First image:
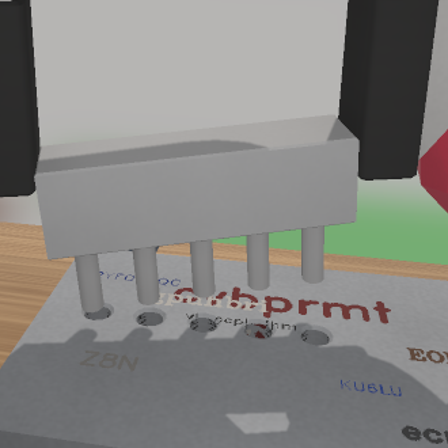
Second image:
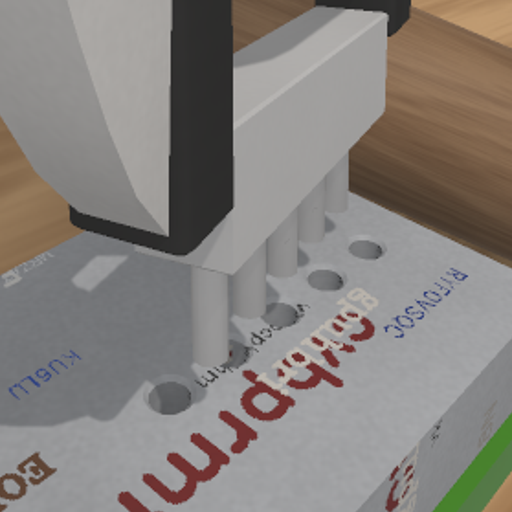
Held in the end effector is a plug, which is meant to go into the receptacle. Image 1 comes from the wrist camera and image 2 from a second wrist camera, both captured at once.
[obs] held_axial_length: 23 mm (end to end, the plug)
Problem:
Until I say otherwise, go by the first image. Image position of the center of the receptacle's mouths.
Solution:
(203,322)
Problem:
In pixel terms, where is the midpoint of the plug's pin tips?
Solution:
(204,291)
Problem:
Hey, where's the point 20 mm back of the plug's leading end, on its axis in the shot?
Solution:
(196,165)
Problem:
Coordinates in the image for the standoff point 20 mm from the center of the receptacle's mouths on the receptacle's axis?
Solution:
(206,194)
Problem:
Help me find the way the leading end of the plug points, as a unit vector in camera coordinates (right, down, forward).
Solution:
[0.07, 0.93, 0.36]
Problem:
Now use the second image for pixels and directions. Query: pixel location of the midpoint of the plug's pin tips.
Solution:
(282,270)
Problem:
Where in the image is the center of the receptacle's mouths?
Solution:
(280,311)
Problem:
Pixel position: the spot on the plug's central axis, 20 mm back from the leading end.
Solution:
(283,86)
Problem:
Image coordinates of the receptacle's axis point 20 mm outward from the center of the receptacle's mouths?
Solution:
(291,143)
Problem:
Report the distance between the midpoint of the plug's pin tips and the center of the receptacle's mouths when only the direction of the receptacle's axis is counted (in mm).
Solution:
5.1 mm
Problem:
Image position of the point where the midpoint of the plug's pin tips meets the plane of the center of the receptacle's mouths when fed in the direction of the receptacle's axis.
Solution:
(279,310)
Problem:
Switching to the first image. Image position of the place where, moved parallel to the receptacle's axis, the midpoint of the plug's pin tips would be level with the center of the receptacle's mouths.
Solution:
(203,322)
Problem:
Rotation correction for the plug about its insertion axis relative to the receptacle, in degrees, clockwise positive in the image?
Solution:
+16
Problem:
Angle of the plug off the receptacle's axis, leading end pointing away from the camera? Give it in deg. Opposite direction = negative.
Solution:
6
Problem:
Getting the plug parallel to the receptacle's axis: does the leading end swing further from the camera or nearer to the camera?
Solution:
Nearer
